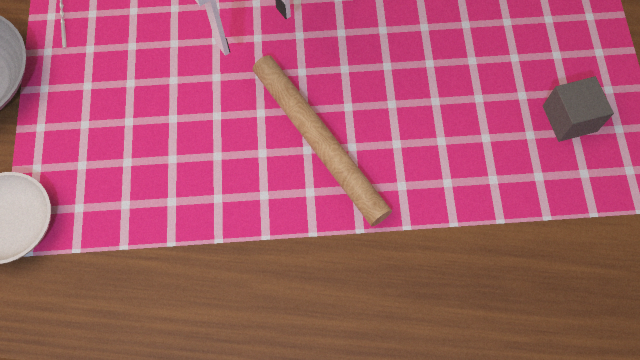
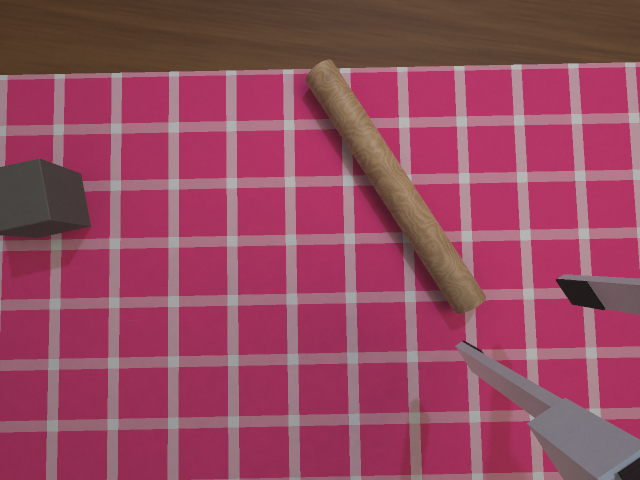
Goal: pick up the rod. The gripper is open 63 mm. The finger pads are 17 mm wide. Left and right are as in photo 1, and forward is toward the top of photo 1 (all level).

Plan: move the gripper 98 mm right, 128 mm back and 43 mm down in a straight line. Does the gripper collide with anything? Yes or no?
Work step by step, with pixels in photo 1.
Path of the gripper's tip: (253, 30) to (356, 169)
Height above the table: 69 mm to 26 mm
Nothing is in the way.
Answer: No
